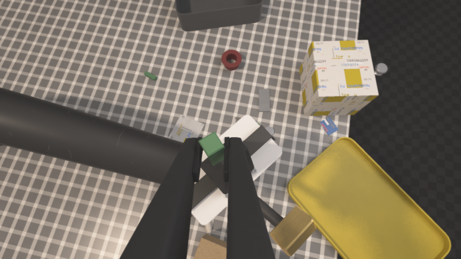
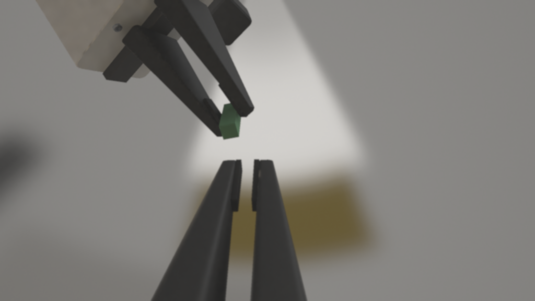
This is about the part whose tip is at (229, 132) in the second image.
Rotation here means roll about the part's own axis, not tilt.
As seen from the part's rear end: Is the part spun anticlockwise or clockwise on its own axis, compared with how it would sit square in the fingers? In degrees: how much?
31.6° anticlockwise
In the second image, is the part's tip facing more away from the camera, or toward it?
toward
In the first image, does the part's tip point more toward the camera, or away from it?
away
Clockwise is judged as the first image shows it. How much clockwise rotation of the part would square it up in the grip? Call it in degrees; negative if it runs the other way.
31.6
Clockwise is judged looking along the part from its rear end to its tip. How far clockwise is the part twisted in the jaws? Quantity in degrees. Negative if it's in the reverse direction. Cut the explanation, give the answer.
-31.6
